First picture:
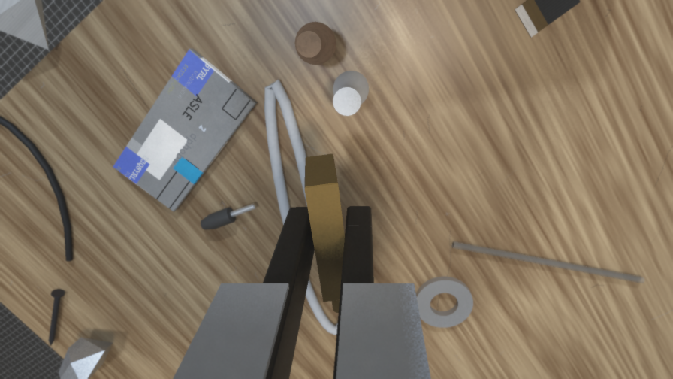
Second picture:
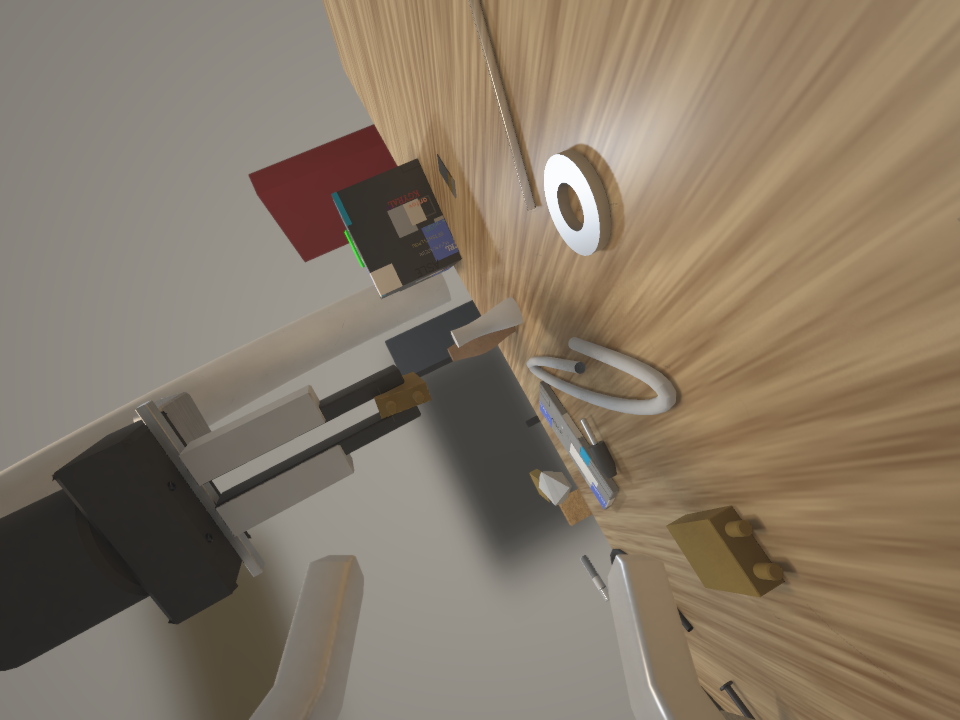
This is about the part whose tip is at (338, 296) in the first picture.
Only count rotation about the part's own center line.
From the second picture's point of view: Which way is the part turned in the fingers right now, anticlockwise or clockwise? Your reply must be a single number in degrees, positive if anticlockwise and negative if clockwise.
-7
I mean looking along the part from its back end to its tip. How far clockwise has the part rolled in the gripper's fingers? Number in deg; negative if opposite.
-7
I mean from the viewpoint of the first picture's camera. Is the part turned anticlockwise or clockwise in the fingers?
Anticlockwise
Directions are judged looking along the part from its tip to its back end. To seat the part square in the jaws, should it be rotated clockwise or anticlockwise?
Anticlockwise
